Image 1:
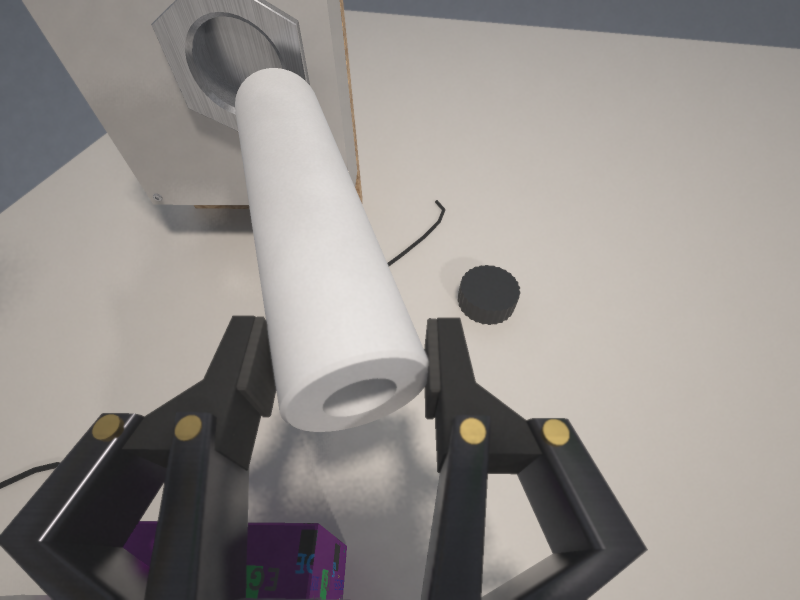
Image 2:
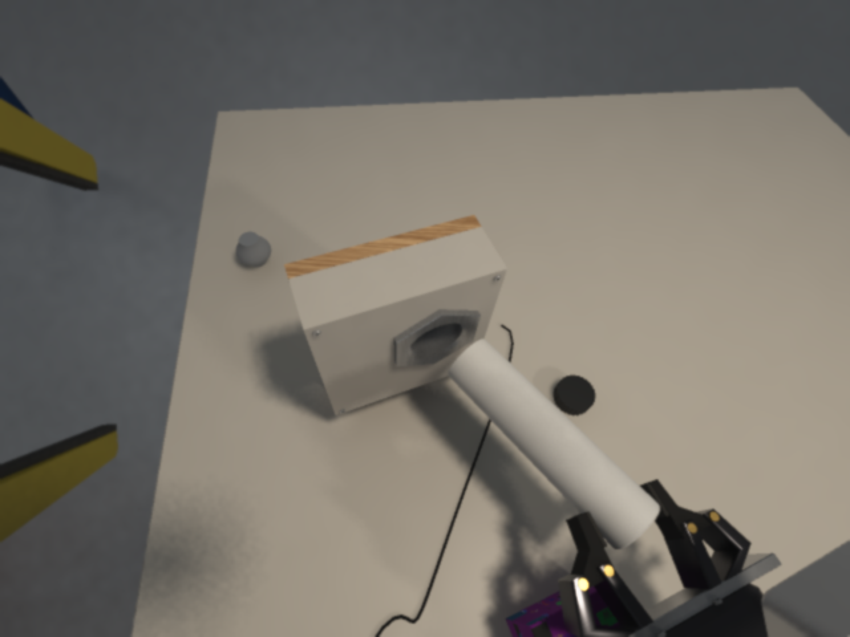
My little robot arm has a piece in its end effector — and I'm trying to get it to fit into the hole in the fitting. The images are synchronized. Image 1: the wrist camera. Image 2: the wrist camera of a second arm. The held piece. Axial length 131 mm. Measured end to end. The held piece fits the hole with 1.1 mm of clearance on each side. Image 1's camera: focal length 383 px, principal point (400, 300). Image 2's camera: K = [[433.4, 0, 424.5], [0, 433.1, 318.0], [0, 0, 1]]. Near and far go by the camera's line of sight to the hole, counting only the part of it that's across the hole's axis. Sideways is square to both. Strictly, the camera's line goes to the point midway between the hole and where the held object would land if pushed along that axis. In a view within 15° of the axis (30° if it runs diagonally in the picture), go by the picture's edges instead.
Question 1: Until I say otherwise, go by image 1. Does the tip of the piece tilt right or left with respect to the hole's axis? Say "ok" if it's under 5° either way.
Left

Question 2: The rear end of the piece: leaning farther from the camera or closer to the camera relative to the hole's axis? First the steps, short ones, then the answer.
Tip at (279, 112)
50 mm back along its center line: (298, 182)
If it were straight, that would be at (248, 187)
The difference has a component of 24.3 px closer to the camera
At about 2.3 px/mm, that's 24.3 / 2.3 = 10.6 mm
Its rear end leans asin(10.6 / 50) = 12° that way, so its tip points farther from the camera
Answer: Closer
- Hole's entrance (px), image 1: (237, 70)
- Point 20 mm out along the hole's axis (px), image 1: (223, 93)
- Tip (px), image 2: (467, 357)
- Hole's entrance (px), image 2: (437, 342)
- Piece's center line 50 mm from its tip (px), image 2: (524, 415)
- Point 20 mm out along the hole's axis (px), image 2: (450, 369)
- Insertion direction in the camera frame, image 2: [-0.37, -0.80, 0.47]
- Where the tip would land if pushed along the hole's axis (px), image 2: (459, 342)
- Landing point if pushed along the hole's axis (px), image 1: (284, 98)
